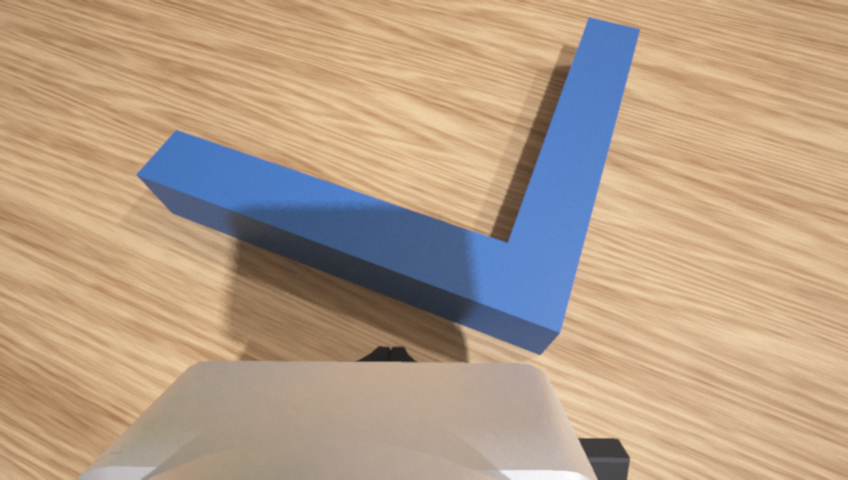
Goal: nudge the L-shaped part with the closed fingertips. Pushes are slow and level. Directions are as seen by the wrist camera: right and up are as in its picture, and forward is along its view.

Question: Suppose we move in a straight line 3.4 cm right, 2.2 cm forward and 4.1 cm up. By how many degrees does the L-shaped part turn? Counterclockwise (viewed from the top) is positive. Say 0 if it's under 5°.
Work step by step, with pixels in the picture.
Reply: The push goes from [391, 357] to [498, 218].
In the picture, it goes mostly up.
The center of mass is at [457, 191]. Projected to the push's height, it's at [456, 199].
The push's line passes right of the center of mass.
Pushing up, right of the center of mass, turns it counterclockwise.
Answer: 16
